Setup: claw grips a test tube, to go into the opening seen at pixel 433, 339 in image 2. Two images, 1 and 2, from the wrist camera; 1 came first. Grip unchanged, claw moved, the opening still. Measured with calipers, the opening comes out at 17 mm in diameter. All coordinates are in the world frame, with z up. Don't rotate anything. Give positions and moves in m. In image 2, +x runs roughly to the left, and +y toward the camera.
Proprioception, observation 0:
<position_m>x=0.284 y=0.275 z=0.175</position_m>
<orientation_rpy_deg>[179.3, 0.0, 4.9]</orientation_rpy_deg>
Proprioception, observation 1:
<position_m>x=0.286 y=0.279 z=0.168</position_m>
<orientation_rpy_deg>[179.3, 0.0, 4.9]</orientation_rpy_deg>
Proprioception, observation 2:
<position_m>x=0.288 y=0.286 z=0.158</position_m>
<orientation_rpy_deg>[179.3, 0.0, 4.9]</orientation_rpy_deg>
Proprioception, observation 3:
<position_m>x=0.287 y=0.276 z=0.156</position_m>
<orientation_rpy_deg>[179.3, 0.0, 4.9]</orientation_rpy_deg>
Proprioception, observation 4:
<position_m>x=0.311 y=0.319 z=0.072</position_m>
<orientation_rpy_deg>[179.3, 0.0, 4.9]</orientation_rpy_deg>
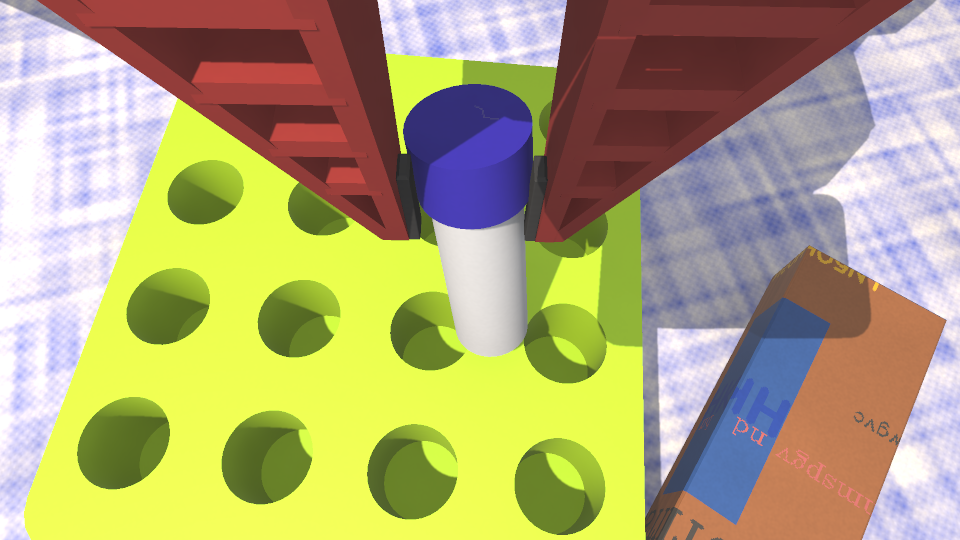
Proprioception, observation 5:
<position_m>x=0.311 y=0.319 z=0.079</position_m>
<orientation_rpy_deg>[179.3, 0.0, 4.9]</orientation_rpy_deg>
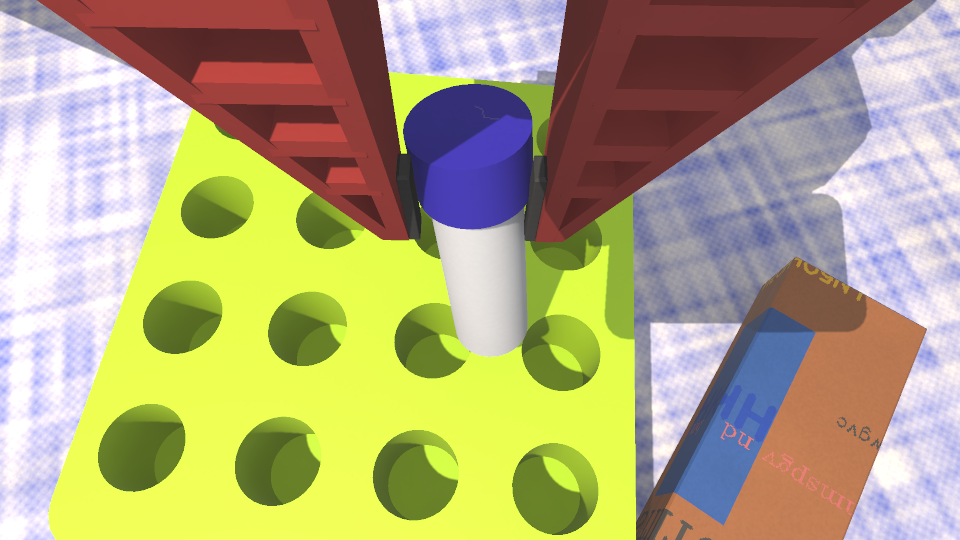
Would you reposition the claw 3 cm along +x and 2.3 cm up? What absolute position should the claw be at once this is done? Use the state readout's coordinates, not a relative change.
x=0.341 y=0.319 z=0.102
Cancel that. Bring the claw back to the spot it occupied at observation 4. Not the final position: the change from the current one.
x=0.000 y=0.000 z=-0.007
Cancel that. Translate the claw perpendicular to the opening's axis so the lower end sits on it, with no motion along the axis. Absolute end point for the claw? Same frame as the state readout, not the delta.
x=0.323 y=0.320 z=0.079
